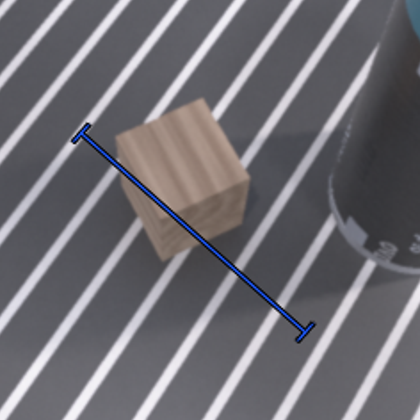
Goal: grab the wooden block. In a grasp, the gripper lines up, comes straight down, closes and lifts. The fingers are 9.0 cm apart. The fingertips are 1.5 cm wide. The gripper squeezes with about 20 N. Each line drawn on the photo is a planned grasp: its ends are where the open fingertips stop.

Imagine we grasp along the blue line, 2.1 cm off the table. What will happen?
It's held firmly, and lifts cleanly.
